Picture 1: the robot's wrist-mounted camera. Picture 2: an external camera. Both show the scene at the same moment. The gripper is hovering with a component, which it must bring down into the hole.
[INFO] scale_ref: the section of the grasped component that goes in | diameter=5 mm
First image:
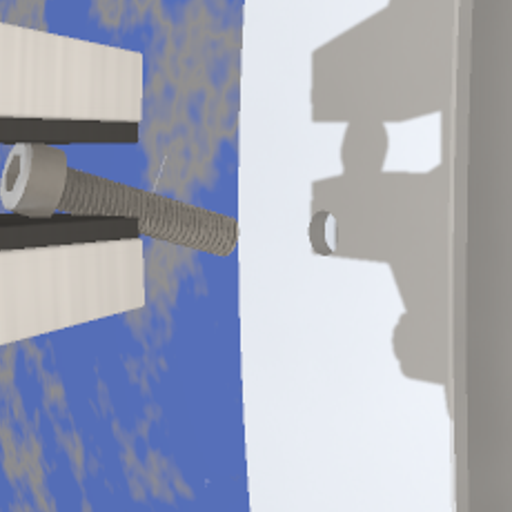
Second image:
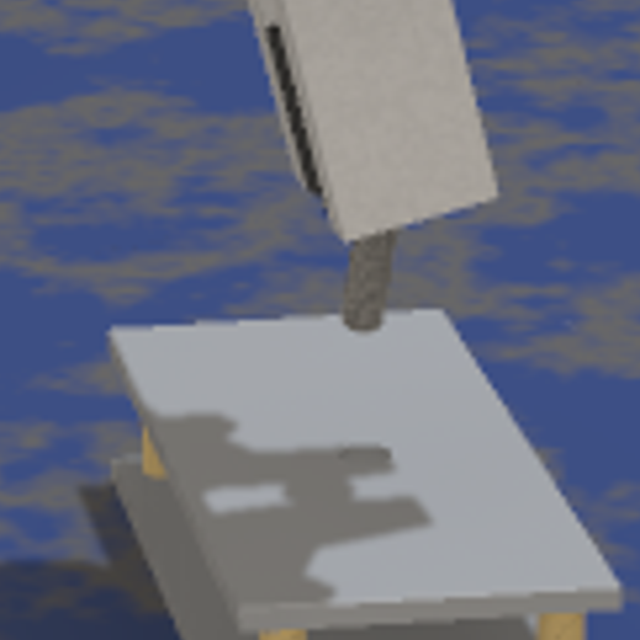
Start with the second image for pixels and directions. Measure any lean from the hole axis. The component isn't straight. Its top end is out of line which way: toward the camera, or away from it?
toward

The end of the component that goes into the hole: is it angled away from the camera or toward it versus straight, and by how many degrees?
Away from the camera, 15°

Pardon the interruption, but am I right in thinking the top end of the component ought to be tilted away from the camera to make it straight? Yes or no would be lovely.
Yes

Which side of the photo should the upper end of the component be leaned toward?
The left.

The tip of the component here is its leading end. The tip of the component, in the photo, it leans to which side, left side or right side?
left
